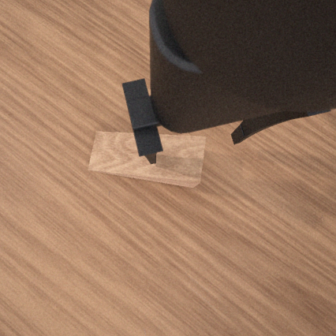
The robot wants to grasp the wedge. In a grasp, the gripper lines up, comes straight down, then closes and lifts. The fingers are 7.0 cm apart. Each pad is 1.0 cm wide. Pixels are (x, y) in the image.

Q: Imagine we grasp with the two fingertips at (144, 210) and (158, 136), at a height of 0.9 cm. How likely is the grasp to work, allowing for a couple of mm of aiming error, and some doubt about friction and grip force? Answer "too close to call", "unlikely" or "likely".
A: likely
